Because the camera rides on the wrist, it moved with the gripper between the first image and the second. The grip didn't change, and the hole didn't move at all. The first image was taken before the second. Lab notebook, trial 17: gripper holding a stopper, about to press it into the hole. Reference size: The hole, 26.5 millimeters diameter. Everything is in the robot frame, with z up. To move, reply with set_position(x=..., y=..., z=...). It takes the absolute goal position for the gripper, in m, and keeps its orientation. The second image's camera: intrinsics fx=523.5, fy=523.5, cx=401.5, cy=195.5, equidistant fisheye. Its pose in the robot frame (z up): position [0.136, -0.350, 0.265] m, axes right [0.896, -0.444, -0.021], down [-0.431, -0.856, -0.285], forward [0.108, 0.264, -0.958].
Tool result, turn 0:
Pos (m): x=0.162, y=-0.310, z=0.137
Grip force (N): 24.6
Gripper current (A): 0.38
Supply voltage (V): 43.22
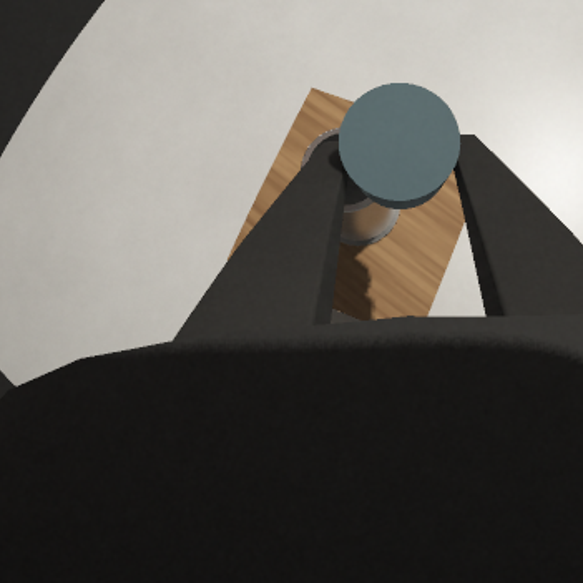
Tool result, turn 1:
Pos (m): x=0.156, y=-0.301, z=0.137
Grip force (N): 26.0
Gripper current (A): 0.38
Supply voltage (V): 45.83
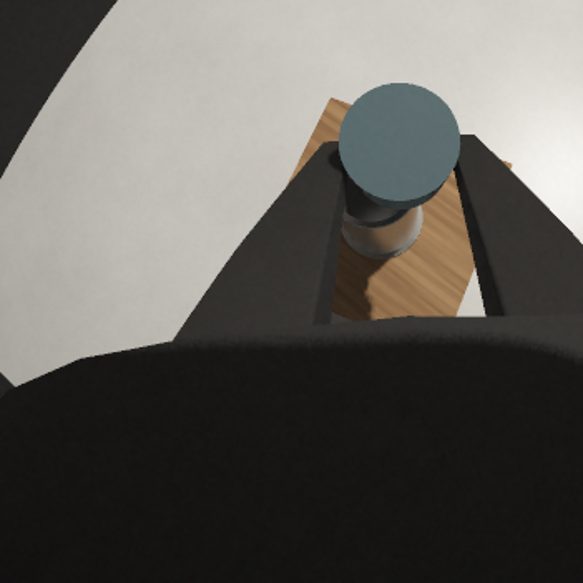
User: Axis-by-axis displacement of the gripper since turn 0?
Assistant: x=-0.006, y=0.009, z=0.000
